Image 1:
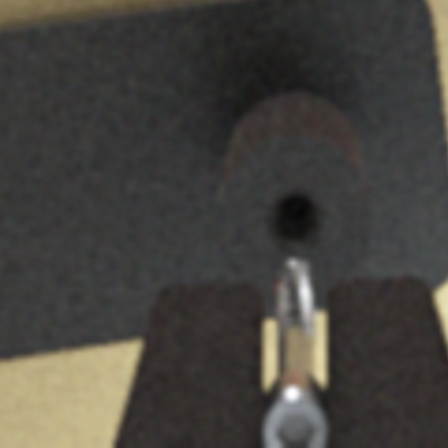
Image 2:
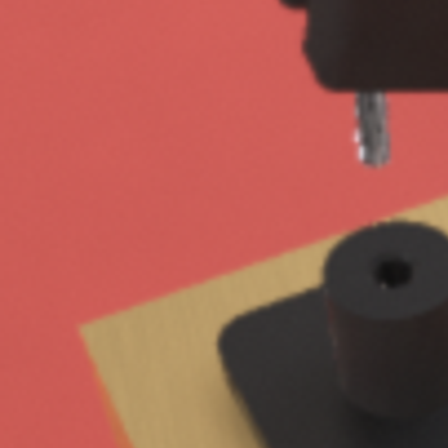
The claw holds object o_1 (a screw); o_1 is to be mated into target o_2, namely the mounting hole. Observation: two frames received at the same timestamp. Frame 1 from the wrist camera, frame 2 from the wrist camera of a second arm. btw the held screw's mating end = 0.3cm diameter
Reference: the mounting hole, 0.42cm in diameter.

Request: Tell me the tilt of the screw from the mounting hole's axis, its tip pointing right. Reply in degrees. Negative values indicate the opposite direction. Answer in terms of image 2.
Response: -3
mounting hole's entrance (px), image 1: (295, 220)
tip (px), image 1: (295, 279)
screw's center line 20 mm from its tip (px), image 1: (295, 416)
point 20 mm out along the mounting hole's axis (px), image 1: (296, 315)
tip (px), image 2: (375, 158)
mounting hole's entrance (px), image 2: (393, 268)
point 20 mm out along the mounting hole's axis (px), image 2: (371, 105)
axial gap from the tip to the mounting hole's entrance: 0.014 m
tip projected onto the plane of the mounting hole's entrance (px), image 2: (390, 269)
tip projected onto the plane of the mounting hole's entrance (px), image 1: (295, 216)
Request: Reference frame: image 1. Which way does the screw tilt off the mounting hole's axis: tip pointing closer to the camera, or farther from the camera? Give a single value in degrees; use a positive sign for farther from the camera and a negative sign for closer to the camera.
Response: -2
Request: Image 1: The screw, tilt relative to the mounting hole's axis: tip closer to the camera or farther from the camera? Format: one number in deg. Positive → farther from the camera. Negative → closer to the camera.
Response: -2
